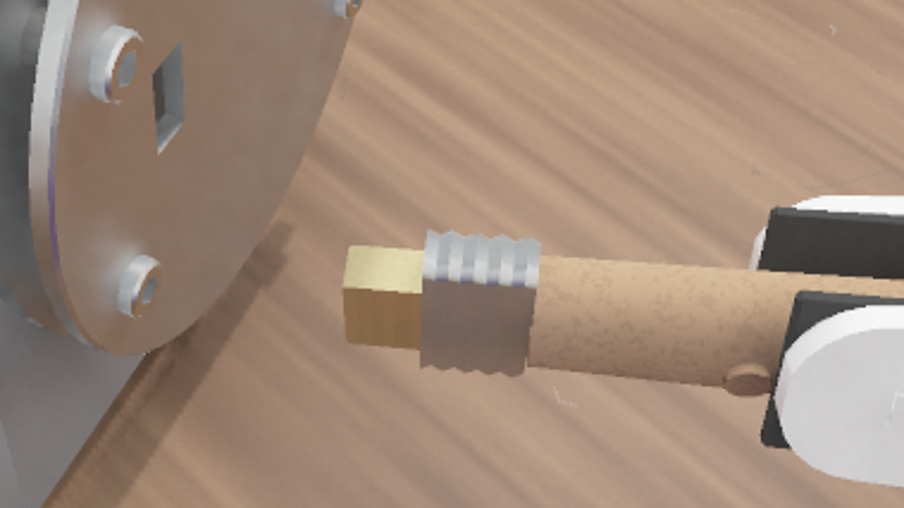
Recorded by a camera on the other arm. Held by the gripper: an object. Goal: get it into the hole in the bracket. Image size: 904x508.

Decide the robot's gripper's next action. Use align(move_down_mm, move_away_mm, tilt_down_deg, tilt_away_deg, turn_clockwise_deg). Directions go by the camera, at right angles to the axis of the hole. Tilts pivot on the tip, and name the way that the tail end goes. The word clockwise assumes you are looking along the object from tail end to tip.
align(-11.2, 1.1, 15, -7, 6)

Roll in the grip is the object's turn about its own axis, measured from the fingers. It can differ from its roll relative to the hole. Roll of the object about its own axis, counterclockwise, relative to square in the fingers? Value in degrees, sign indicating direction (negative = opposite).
26

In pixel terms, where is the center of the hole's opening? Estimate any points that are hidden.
(169, 98)

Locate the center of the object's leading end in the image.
(347, 295)

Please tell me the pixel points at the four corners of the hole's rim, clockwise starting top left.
(180, 39), (185, 120), (158, 155), (152, 75)

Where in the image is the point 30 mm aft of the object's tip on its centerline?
(686, 325)

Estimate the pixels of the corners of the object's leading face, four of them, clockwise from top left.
(348, 247), (351, 302), (345, 340), (342, 287)

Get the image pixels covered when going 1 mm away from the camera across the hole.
4.2

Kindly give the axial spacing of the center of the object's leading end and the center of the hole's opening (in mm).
23.0 mm
